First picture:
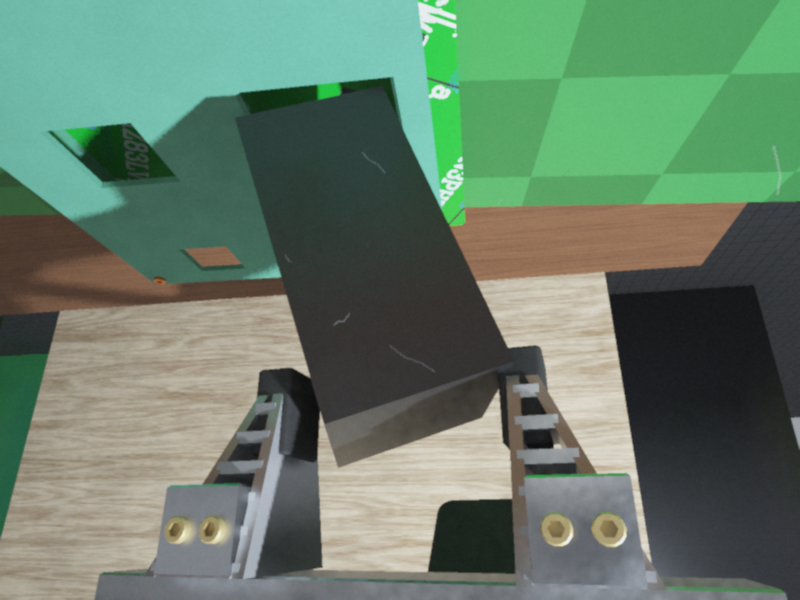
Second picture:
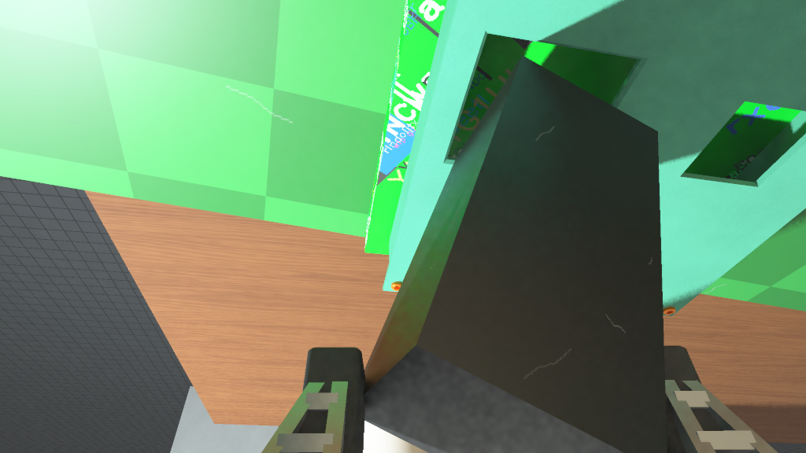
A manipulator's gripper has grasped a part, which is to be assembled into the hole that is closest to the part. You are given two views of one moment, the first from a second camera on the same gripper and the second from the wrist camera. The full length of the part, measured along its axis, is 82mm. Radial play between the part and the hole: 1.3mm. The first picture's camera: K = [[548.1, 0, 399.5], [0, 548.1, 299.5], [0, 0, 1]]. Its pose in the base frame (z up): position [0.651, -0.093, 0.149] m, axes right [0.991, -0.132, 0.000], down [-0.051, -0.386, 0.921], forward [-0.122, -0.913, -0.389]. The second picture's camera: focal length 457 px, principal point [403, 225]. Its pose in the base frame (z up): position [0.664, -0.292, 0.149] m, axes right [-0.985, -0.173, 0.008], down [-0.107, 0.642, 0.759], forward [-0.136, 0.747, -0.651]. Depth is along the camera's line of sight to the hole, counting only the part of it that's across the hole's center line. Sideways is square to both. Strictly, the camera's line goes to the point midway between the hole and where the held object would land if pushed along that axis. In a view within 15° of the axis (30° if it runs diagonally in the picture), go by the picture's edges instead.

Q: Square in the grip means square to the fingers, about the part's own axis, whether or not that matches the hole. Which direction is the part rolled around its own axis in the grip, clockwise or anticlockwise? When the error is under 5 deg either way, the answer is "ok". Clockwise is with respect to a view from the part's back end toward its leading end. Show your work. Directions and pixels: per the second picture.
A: Across its leading end, its midline runs from [485, 113] to [605, 179]
Square in the fingers, that would run from [477, 132] to [618, 161]
So it's rolled about 20° clockwise
So: clockwise

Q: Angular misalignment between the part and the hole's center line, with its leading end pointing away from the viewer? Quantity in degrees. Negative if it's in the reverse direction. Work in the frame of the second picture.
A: 10

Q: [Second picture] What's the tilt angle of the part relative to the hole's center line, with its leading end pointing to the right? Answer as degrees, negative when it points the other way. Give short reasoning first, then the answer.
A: Leading end at [545, 146]
50 mm back along its center line: [512, 286]
If it were straight, that would be at [595, 301]
The difference has a component of 73.1 px to the left
At about 4.93 px/mm, that's 73.1 / 4.93 = 14.8 mm
Its back end leans asin(14.8 / 50) = 17° that way, so its leading end points to the right
So: 17

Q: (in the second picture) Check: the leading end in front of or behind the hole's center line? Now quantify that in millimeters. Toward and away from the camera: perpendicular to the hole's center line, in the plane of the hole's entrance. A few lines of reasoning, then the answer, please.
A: The second picture: leading end at [545, 146], hole at [535, 116]
The first picture: leading end at [317, 154], hole at [332, 138]
Let g be the gap along the axis, d the offset away from the second picture's camera, and s the offset to the right in the second picture
s ≈ 0.2 mm
In the second picture it looks 8.9 mm out along the axis: 0.63 g + 0.78 d = 8.9
In the first picture it looks 4.8 mm out along the axis: 0.78 g - 0.38 d + 0.5 s = 4.8
Solving: g = 8.3 mm, d = 4.7 mm
So: behind, 4.7 mm

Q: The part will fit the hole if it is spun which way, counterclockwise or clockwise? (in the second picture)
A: counterclockwise

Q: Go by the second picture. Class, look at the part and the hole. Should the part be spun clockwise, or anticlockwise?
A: anticlockwise

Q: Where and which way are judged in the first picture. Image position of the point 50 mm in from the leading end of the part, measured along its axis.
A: [371, 299]

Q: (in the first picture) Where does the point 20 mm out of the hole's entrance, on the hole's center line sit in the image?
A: [328, 195]

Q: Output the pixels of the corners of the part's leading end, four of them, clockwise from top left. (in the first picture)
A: [234, 117], [382, 85], [381, 183], [263, 213]

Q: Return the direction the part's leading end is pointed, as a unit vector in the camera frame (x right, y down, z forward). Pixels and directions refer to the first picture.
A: [-0.33, -0.83, 0.44]

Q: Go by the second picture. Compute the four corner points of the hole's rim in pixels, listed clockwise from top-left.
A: [488, 35], [642, 61], [570, 177], [447, 161]

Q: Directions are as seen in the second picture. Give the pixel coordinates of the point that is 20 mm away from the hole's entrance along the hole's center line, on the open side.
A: [550, 163]

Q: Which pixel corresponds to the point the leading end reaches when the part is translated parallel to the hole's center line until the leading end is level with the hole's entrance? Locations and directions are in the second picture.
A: [539, 127]

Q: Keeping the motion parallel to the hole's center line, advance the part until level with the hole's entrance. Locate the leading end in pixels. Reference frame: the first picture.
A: [319, 131]

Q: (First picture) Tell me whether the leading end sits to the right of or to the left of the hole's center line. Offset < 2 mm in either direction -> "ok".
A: left

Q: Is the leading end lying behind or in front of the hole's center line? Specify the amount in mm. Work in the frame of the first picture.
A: in front, 2.7 mm

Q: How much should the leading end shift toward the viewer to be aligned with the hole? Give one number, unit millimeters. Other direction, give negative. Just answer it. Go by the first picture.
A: -2.7

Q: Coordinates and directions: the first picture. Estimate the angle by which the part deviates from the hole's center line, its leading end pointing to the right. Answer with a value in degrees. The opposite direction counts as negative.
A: -18

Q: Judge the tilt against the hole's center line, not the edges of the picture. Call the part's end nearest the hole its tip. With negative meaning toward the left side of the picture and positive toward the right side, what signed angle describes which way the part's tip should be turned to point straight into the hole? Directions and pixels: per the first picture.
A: +18°
